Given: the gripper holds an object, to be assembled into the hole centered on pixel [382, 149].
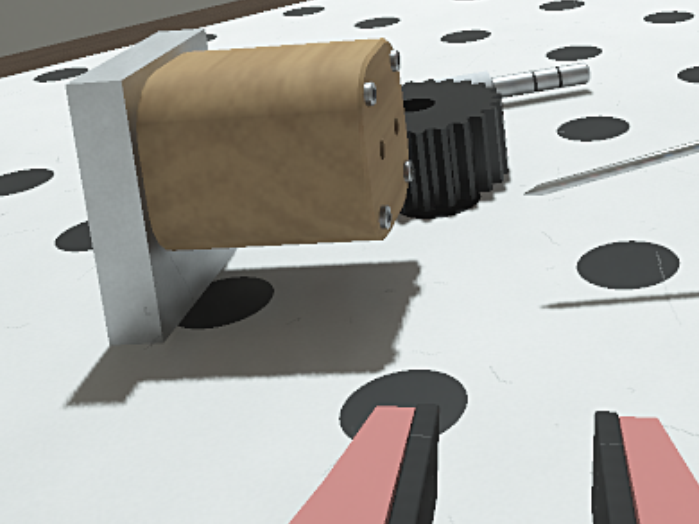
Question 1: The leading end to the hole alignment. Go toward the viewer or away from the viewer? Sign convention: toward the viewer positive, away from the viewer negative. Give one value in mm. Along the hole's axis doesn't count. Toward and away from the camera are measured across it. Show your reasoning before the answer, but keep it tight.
Leading end at [523, 194], hole at [382, 149]
Gap along the axis ≈ 24.5 mm
Pushed straight in, it lands at [388, 202]
Its miss has a component of 4.9 px away from the viewer
Scale that way ≈ 1.34 px/mm
Offset = 4.9 / 1.34 = 3.7 mm
Answer: 3.7
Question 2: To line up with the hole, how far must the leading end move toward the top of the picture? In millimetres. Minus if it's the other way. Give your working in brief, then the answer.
Leading end at [523, 194], hole at [382, 149]
Gap along the axis ≈ 24.5 mm
Pushed straight in, it lands at [388, 202]
Its miss has a component of 52.6 px toward the bottom of the picture
Scale that way ≈ 5.71 px/mm
Offset = 52.6 / 5.71 = 9.2 mm
Answer: 9.2
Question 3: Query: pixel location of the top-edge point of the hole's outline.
[381, 139]
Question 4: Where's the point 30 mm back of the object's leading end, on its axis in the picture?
[686, 149]
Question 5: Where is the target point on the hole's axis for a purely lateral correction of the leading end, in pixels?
[518, 141]
